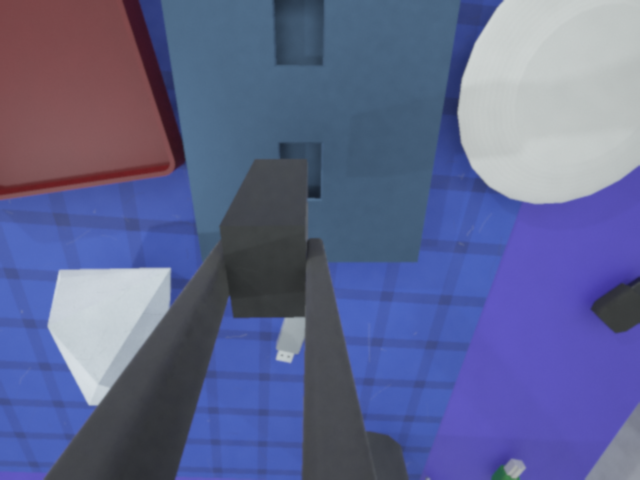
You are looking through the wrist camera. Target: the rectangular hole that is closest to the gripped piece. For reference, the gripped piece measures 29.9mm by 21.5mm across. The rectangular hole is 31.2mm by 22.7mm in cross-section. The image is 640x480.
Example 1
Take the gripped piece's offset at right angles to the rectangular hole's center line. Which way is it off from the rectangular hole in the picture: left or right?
Left
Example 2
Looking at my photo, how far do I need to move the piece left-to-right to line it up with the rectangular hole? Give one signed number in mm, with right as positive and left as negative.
+6.6 mm
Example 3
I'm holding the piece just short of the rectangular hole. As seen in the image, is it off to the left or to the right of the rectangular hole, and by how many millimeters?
To the left, 6.6 mm
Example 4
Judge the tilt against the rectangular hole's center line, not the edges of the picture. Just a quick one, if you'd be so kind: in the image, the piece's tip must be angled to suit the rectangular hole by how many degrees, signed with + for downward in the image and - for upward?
+2°
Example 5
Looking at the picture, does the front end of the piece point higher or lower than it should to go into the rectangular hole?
higher
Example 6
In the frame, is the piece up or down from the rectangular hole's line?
It's up from the line in the frame.
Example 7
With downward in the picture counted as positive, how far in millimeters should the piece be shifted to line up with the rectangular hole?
+2.7 mm
